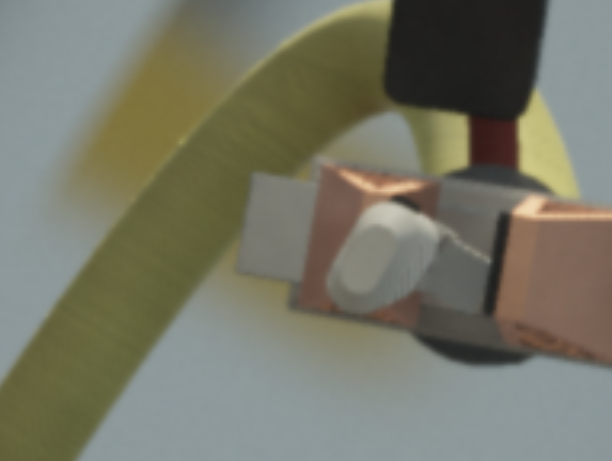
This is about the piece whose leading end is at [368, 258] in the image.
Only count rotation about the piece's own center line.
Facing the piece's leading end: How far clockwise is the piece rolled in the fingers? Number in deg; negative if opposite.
21
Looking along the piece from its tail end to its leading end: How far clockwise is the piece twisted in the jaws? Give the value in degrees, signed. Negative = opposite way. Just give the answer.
-21
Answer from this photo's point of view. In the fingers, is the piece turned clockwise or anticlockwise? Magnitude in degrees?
21 degrees clockwise
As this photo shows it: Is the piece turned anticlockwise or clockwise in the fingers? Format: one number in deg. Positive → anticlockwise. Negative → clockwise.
-21
